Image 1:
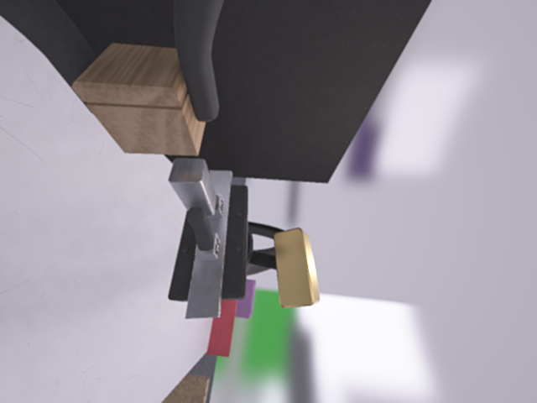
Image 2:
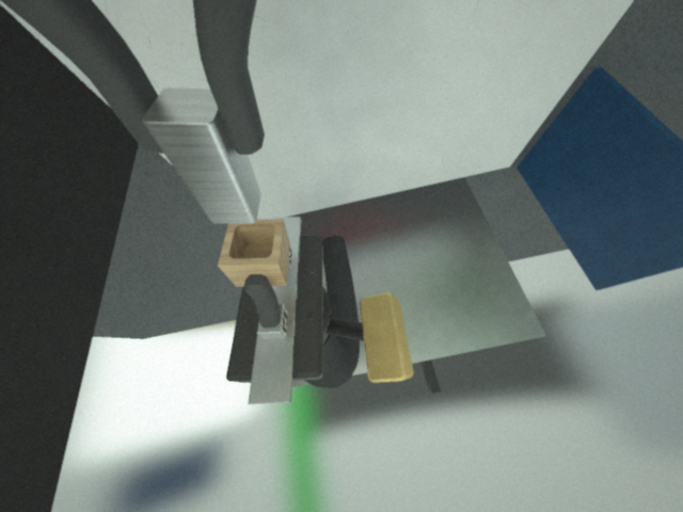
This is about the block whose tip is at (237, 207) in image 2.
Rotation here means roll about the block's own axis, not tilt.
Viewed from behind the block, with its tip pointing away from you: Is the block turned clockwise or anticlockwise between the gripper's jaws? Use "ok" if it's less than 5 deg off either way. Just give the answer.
ok
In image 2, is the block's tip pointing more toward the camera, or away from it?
away
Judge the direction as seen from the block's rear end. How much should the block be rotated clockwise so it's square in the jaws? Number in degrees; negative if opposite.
0
